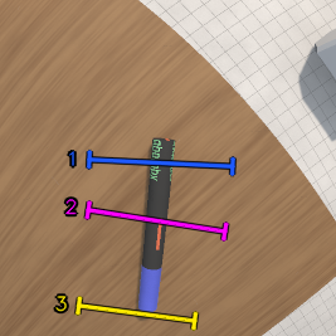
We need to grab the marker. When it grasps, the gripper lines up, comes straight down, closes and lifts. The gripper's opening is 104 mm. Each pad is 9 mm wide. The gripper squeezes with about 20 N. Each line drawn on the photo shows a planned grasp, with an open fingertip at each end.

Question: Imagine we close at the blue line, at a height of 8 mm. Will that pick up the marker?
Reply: Yes
